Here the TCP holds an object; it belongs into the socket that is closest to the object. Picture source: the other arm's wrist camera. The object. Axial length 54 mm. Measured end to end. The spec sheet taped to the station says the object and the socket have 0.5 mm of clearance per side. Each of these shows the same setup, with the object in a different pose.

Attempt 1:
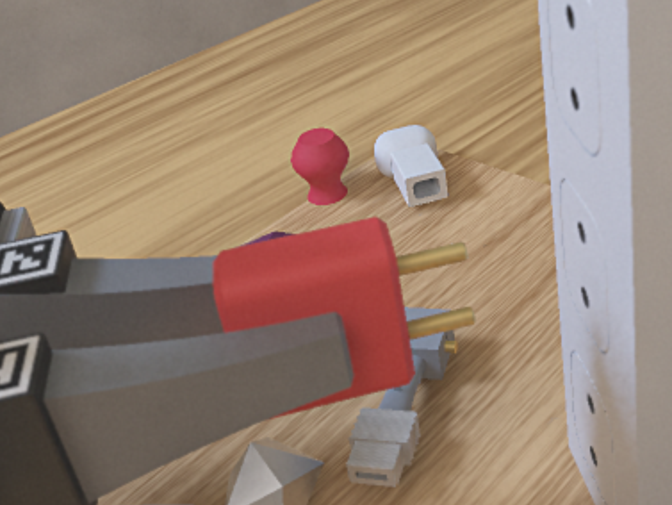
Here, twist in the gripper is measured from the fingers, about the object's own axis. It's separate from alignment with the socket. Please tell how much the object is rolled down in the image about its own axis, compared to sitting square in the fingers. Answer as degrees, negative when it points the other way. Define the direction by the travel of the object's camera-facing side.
0
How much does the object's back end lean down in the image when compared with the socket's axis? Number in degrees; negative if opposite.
0
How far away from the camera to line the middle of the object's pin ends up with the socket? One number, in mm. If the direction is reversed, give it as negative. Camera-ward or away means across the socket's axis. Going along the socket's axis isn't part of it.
1.7
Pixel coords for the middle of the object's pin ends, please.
(469,283)
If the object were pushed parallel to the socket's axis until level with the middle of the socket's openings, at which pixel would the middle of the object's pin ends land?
(583,256)
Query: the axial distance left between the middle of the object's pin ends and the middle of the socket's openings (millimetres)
27.7

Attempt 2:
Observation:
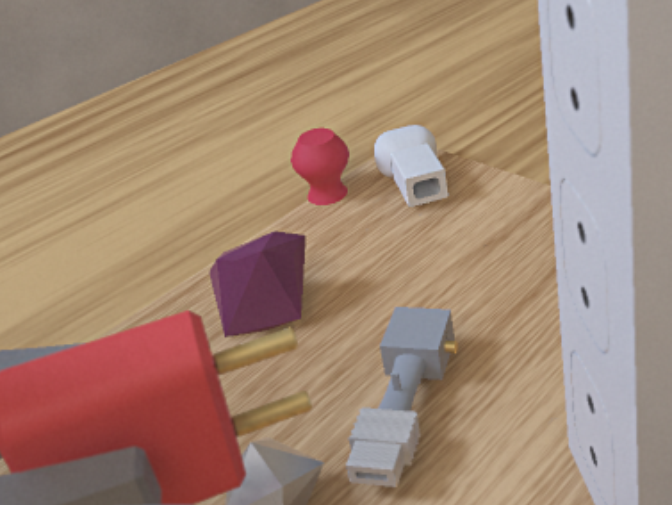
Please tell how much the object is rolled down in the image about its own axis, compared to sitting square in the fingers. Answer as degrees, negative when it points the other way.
0
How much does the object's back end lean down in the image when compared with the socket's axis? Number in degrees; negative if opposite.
6
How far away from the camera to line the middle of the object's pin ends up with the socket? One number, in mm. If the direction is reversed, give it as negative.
16.5
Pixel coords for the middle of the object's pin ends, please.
(302,369)
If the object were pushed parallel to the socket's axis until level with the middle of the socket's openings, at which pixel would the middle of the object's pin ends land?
(610,293)
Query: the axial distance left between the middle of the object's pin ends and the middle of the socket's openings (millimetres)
67.5

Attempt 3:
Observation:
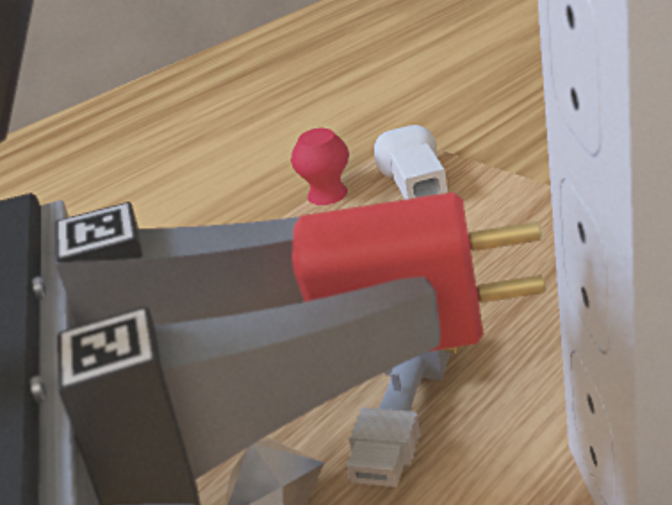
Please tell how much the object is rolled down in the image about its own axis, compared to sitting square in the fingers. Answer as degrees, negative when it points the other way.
13
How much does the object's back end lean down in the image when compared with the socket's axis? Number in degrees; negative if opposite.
-4
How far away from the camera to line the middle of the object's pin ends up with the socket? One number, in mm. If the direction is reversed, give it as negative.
3.2
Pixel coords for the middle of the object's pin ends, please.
(542,257)
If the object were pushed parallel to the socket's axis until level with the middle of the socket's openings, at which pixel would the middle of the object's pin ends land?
(582,248)
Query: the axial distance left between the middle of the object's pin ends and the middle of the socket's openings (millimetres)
9.8

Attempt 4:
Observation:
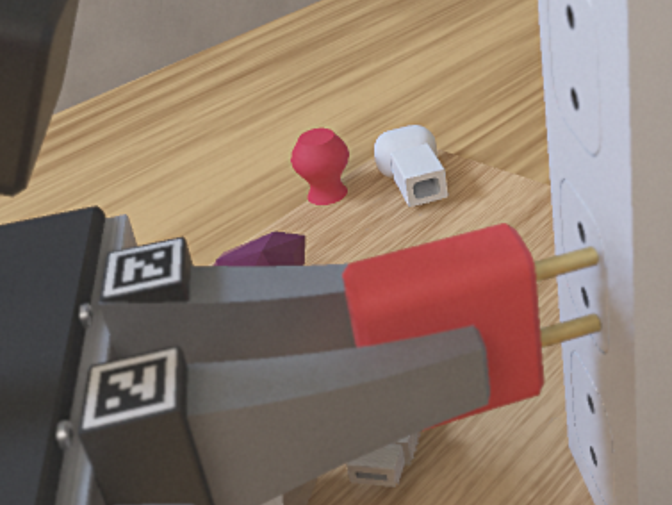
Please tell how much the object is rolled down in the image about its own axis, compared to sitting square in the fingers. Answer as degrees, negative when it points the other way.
0
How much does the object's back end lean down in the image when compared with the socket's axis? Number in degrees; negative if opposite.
2
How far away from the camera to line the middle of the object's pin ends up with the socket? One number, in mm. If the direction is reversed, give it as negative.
10.8
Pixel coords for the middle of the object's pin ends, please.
(597,289)
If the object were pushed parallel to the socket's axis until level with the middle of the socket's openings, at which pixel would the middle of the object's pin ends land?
(601,288)
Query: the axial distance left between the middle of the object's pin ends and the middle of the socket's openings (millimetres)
1.1

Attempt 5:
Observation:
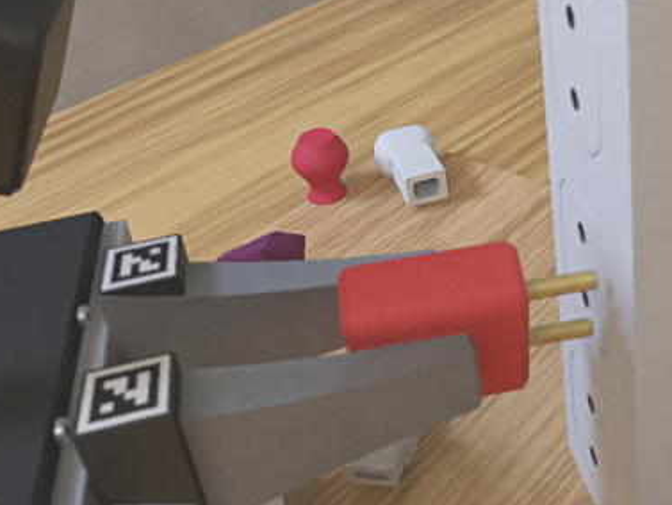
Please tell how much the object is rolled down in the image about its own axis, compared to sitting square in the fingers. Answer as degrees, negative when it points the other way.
18
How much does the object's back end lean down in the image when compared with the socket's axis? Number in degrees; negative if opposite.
-4
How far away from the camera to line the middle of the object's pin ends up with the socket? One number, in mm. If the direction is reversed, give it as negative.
10.9
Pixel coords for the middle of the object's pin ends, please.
(593,303)
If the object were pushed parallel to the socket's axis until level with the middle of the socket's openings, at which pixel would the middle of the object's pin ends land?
(605,300)
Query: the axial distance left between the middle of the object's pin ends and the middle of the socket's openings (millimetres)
2.8

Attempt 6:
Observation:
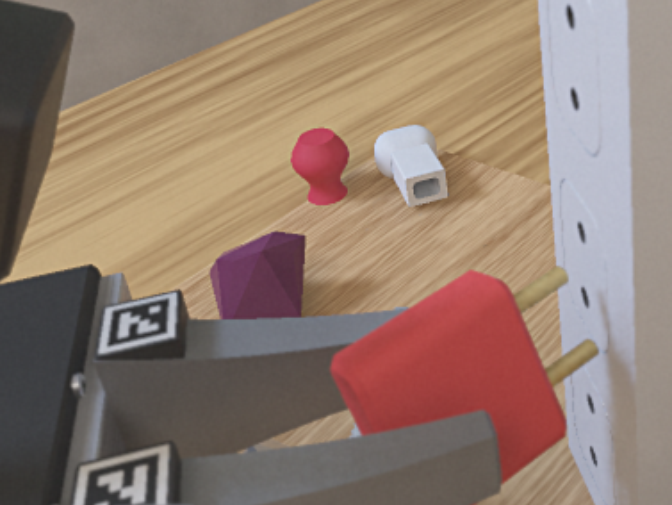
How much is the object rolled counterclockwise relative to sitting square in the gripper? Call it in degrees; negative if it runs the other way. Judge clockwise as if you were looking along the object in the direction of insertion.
19
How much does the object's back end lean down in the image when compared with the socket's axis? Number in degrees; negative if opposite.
18
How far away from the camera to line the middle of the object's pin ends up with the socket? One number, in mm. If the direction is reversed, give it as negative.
7.7
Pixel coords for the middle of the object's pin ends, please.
(578,309)
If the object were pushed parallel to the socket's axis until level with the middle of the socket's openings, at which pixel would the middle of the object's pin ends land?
(602,304)
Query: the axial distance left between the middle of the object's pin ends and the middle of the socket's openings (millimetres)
5.7

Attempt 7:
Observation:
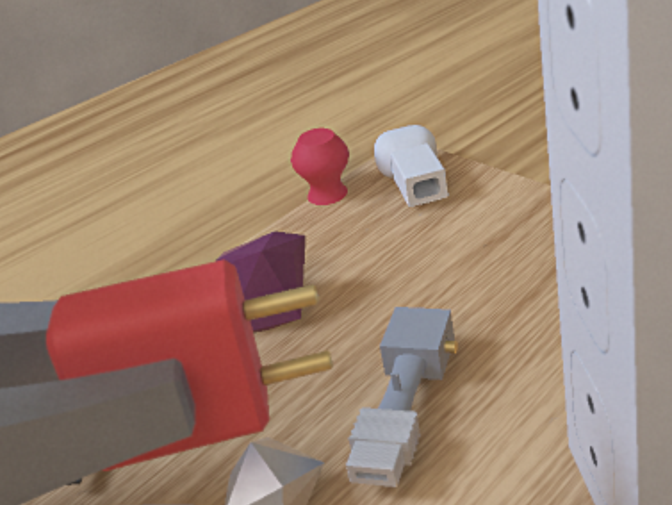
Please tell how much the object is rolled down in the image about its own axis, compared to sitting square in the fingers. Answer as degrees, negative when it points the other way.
0
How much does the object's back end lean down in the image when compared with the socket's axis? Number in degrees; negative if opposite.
0
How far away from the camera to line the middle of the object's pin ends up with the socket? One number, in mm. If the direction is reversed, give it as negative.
0.0
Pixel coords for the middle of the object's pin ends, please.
(324,327)
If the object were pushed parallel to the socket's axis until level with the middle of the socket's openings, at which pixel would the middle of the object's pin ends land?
(583,265)
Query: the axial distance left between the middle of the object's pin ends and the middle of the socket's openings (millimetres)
61.9
